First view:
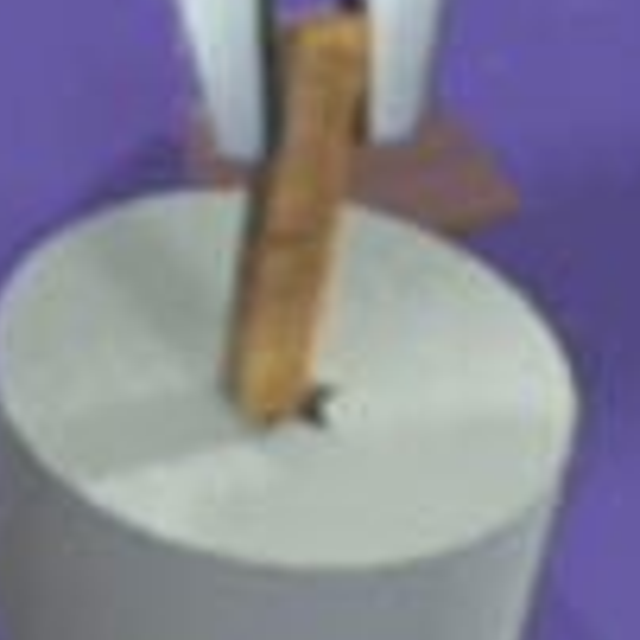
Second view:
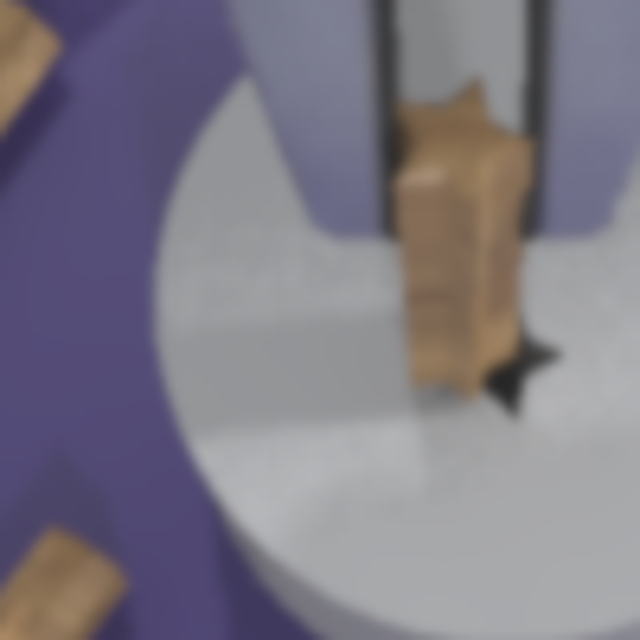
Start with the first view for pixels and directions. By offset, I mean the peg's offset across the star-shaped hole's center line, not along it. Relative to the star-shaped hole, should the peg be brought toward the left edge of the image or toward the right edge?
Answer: It should be brought toward the right edge.
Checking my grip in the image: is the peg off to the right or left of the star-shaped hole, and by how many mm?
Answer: Left, 3.1 mm
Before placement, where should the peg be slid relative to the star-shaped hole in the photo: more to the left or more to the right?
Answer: It should be slid more to the right.
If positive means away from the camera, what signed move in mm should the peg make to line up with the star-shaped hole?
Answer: +1.8 mm
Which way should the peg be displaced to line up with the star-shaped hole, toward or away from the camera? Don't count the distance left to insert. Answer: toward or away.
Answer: away
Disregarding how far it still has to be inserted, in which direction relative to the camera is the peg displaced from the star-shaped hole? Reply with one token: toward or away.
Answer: toward
